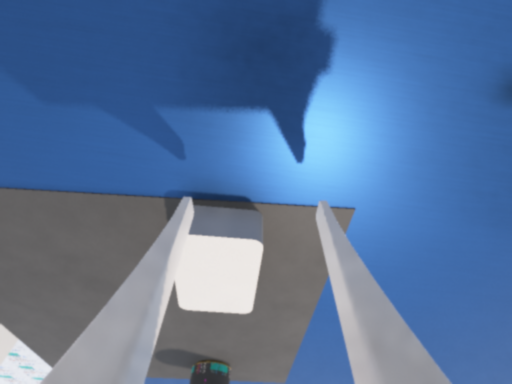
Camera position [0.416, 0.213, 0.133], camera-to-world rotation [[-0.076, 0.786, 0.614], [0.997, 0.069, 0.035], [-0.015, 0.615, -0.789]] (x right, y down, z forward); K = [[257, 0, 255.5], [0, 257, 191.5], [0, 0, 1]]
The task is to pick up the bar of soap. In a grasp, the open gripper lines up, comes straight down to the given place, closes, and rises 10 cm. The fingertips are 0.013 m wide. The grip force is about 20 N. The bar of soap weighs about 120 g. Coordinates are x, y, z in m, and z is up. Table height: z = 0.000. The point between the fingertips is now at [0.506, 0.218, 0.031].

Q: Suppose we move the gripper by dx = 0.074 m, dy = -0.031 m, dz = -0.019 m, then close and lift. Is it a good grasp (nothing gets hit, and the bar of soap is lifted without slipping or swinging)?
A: No
